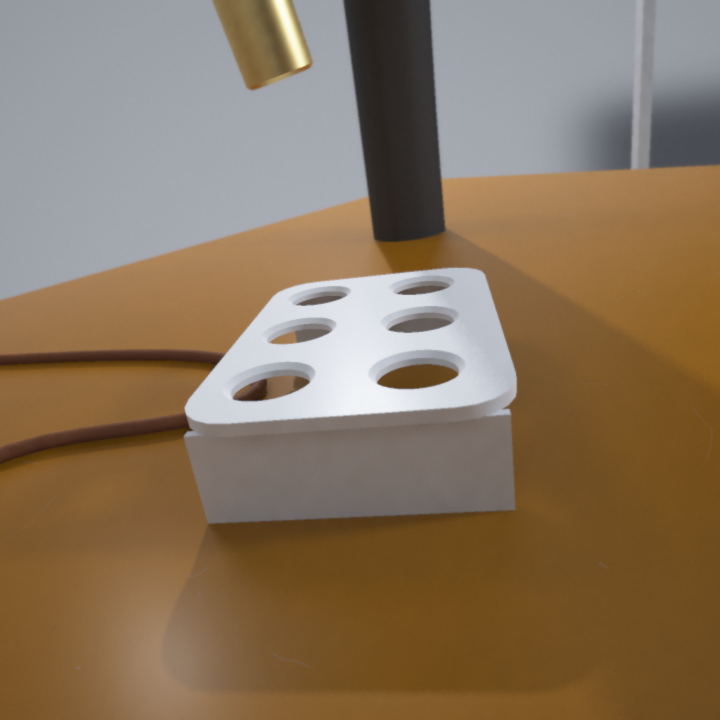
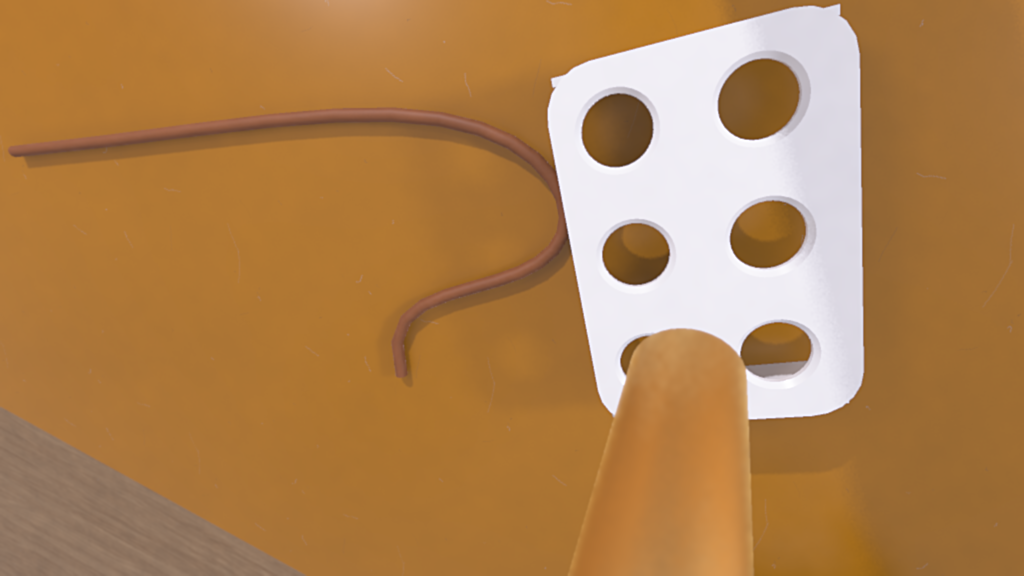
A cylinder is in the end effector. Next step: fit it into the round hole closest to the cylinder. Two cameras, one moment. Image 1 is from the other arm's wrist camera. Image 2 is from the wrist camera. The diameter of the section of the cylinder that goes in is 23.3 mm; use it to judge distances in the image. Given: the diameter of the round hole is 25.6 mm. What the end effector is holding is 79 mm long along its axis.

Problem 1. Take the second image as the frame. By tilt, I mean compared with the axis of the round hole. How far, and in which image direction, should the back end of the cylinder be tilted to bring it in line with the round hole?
10.2° to the right

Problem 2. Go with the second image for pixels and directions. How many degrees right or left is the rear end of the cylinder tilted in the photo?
10.2° left.

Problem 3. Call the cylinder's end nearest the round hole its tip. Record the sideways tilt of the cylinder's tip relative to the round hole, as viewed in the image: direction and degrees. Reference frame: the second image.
Right, 10.2°

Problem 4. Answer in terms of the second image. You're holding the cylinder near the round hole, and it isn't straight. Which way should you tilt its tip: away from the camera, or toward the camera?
away

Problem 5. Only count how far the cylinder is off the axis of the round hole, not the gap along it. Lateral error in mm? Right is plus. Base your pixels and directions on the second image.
10 mm
